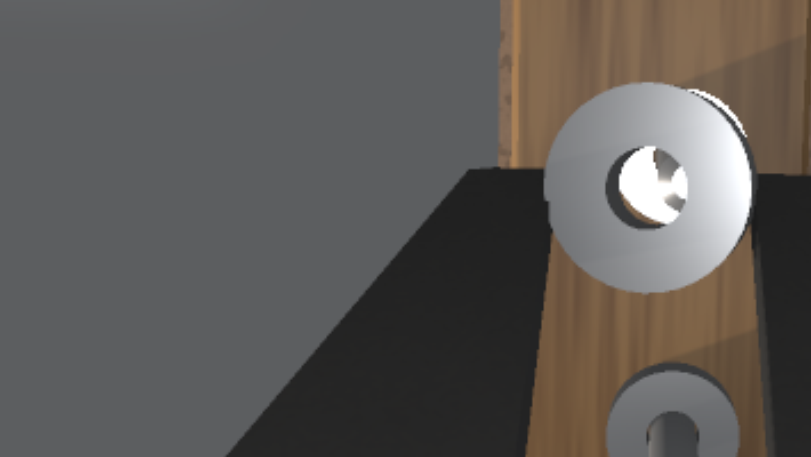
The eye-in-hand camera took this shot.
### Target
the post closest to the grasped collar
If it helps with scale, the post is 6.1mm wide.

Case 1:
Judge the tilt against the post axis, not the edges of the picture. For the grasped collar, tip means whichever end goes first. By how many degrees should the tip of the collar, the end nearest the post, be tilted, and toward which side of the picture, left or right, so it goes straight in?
9° to the left

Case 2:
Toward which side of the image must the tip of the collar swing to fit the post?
Left

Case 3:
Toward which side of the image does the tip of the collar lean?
Right

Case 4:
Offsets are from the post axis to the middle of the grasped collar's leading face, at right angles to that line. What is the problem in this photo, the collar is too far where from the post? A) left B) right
A
